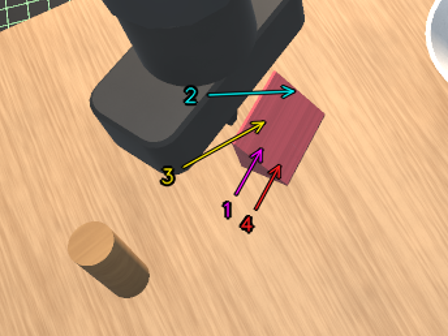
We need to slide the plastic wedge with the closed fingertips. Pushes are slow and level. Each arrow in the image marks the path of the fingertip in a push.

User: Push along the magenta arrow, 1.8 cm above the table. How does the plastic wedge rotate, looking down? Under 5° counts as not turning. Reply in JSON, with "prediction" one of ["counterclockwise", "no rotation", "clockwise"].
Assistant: {"prediction": "no rotation"}

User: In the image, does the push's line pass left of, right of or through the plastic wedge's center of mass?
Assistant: Through it

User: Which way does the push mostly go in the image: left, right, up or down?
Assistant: up
